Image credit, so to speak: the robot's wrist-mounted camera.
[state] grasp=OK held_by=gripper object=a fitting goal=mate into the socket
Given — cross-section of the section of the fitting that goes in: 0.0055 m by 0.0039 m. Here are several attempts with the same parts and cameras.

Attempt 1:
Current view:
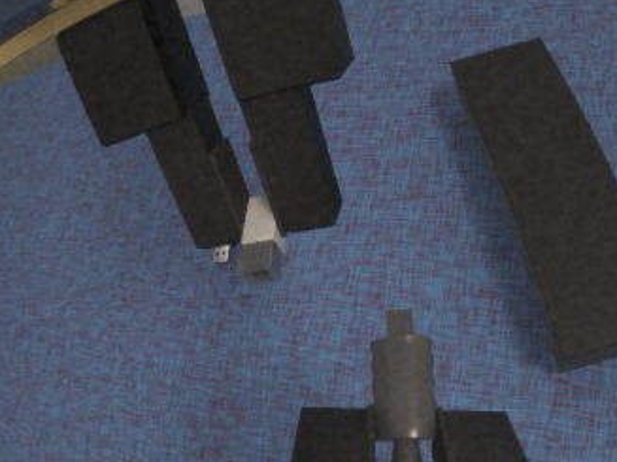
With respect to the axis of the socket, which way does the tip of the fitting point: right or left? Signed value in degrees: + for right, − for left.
-4
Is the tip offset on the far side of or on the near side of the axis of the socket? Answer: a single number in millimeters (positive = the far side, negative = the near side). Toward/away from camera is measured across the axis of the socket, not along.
-10.7
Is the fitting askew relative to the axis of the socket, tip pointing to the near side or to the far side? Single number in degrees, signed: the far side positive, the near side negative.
-9
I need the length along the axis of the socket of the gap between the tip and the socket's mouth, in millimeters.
13.7

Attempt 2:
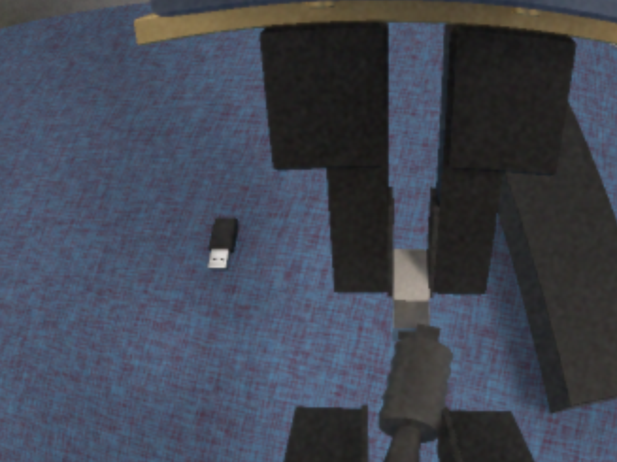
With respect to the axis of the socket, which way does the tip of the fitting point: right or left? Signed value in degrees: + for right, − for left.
10
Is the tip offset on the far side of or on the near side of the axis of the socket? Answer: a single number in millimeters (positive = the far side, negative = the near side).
-6.2
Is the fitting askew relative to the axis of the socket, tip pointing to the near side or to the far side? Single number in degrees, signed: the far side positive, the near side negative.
16
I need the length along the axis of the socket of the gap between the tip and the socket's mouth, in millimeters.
1.9

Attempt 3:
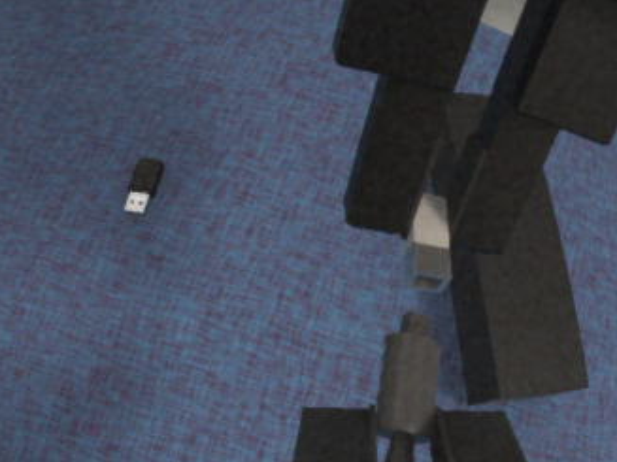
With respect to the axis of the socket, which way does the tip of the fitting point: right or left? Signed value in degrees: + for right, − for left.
7
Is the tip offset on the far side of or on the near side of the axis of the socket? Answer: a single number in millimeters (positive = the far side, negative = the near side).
3.2
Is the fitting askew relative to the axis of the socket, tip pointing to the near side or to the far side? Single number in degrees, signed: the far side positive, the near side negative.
-1
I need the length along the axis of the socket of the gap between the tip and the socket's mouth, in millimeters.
6.9

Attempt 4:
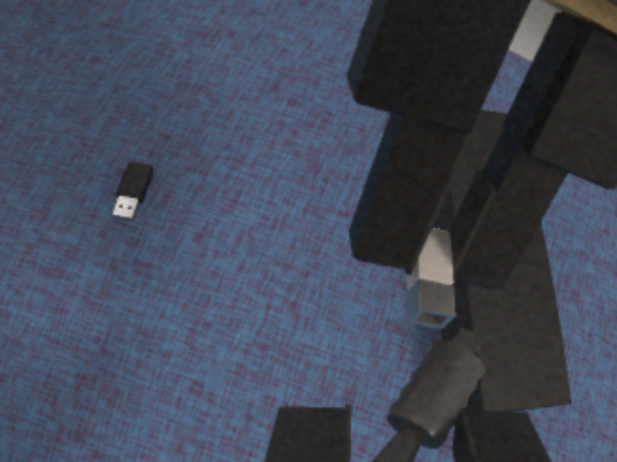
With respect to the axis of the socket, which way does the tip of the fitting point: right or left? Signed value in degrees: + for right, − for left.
28
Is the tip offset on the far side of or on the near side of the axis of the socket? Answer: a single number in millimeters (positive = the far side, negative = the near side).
3.2
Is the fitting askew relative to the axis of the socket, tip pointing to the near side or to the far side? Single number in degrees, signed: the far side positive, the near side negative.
14
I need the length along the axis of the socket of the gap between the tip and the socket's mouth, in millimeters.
3.4

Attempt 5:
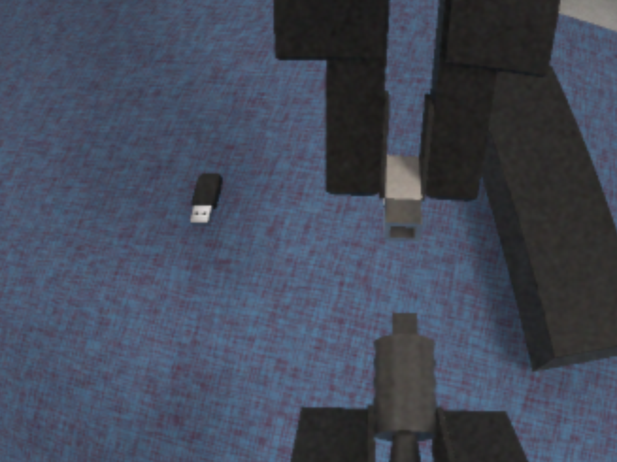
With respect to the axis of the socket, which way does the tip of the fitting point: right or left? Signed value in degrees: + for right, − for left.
0
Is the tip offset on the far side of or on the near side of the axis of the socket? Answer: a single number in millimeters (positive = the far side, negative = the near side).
0.0
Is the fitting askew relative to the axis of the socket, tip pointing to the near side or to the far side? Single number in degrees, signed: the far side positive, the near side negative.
0
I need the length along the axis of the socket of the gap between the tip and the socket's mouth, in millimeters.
23.5

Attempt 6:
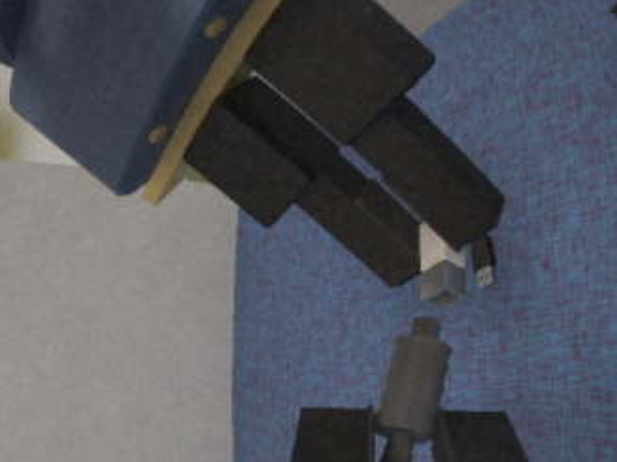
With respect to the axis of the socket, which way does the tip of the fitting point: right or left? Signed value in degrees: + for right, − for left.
12
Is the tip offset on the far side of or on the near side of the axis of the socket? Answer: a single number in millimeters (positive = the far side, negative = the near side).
-4.3
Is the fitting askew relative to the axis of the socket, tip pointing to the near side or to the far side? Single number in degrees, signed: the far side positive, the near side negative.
3
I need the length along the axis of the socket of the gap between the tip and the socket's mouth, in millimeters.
8.5

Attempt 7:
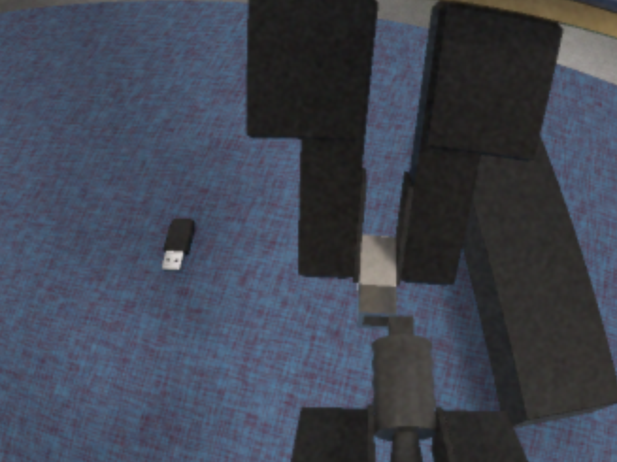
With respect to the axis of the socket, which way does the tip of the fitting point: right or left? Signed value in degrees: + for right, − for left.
-1
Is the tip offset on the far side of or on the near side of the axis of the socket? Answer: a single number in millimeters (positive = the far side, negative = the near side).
-4.1
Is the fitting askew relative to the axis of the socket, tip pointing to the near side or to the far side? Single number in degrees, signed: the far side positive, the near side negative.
2
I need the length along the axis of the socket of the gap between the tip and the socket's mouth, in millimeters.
2.2
